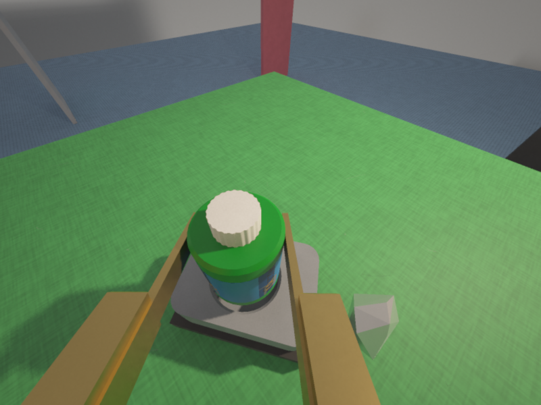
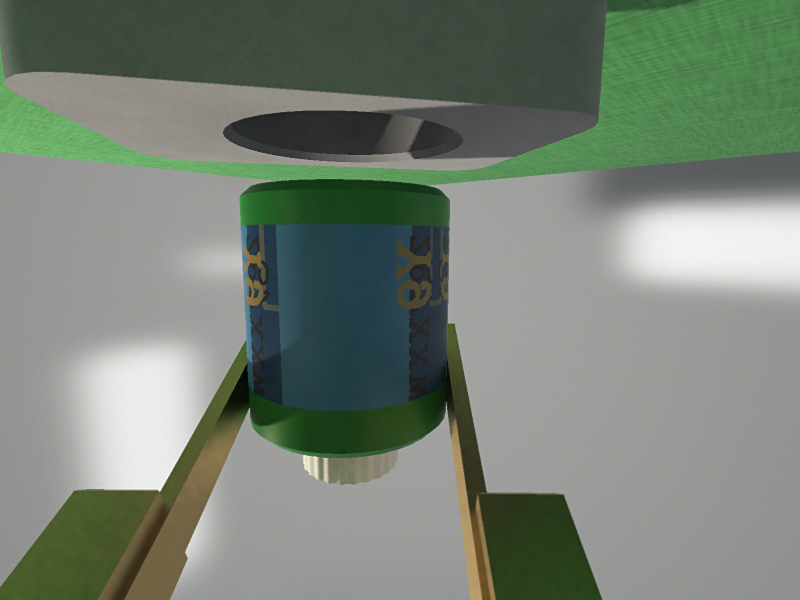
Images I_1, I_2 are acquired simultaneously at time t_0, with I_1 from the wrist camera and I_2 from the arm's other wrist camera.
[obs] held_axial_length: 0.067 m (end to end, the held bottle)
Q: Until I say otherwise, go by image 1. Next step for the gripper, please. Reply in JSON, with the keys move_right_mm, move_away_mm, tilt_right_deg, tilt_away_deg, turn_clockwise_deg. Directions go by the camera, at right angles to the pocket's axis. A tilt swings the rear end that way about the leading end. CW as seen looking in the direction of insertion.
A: {"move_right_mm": 0.0, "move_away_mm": 0.1, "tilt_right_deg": 0, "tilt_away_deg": 1, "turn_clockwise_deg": 0}
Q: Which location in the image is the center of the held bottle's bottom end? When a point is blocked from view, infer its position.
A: (244, 268)
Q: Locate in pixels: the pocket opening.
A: (245, 273)
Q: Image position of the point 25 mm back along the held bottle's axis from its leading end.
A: (241, 252)
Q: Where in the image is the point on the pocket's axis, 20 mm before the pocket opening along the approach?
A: (243, 262)
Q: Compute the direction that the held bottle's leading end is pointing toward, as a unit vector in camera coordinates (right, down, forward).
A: [0.00, 0.64, 0.77]
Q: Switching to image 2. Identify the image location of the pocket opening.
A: (347, 143)
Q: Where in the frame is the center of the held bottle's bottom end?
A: (347, 191)
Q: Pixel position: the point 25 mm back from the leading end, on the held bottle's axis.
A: (349, 297)
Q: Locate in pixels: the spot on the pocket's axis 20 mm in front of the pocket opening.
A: (348, 230)
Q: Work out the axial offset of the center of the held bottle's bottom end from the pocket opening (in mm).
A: 11.0
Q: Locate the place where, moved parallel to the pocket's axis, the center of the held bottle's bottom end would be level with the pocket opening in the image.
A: (347, 143)
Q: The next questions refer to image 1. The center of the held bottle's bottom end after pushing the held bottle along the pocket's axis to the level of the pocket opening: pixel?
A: (245, 274)
